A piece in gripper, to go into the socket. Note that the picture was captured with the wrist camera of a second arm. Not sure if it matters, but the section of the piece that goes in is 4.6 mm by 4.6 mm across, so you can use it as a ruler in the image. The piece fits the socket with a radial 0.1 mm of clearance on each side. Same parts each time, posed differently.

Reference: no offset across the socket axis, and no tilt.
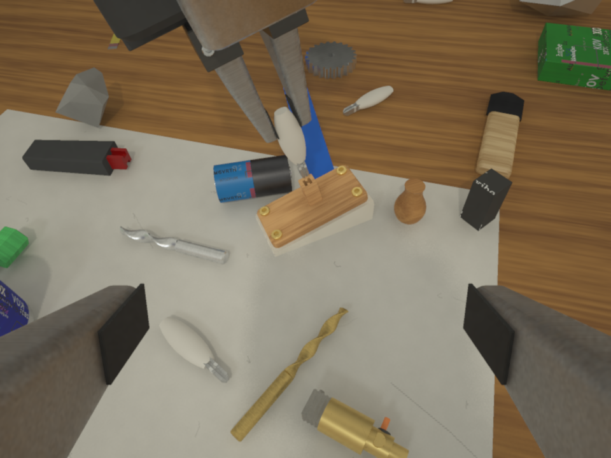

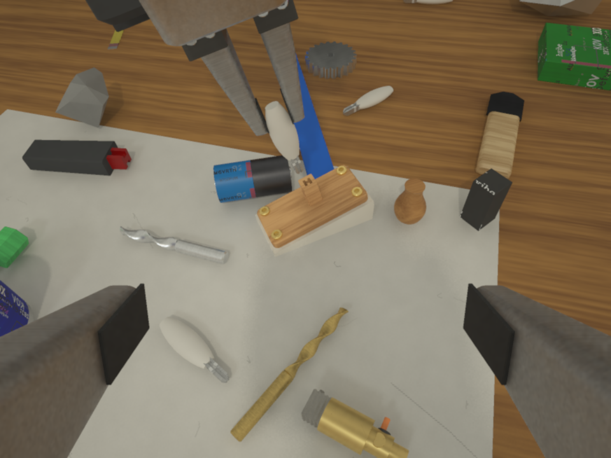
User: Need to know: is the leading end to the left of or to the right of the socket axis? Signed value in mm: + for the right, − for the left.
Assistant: -2.2
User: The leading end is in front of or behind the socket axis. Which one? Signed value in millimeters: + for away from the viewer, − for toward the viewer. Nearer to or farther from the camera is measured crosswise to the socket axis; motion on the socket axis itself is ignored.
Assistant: -0.3
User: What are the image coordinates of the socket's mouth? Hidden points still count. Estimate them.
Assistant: (307, 181)
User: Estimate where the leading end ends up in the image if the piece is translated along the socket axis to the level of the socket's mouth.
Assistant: (304, 183)

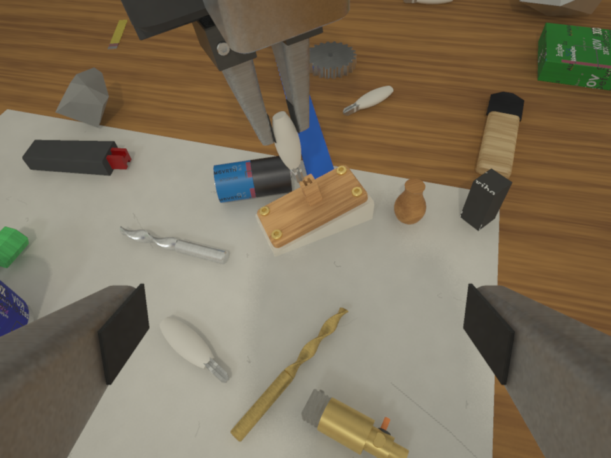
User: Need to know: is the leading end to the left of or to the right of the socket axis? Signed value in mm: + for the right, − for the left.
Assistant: -4.3
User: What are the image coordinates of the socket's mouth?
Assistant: (307, 181)
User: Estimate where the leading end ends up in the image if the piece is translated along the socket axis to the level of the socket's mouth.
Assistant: (300, 184)
